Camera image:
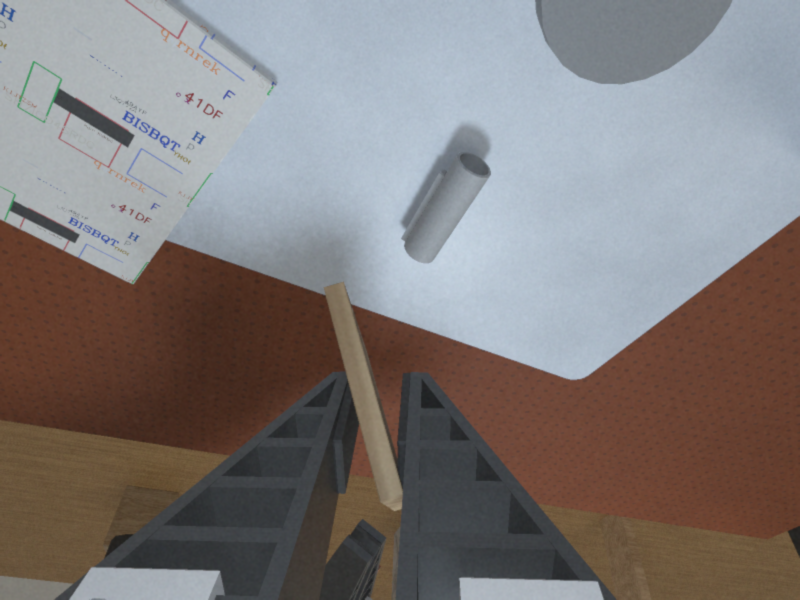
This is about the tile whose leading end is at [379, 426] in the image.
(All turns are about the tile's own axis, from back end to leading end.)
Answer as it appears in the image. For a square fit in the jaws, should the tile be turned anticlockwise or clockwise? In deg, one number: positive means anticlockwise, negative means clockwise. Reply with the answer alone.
-18

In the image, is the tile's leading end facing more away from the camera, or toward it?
Away

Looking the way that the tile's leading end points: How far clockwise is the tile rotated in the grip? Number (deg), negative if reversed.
-18
